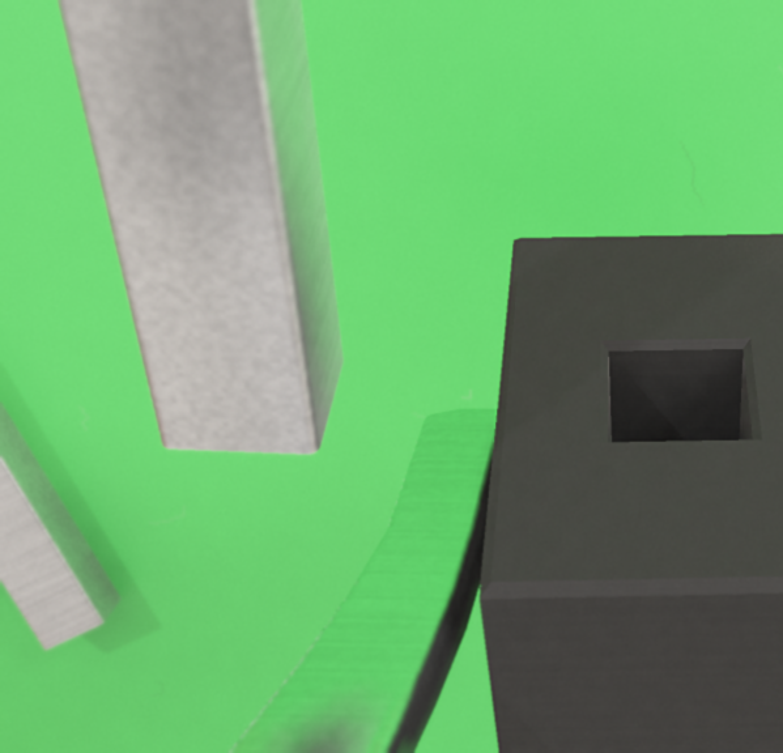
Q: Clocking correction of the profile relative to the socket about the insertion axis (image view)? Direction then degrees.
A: CCW 2 deg
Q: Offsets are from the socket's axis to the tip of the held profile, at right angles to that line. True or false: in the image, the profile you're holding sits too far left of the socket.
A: True
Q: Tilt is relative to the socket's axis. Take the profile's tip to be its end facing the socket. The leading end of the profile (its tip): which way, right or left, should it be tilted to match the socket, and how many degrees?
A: Right, 3°
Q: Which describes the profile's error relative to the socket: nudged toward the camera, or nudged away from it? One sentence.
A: It's nudged toward the camera.
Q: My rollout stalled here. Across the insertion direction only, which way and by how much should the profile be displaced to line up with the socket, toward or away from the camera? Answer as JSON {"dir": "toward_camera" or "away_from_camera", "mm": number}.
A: {"dir": "away_from_camera", "mm": 8}
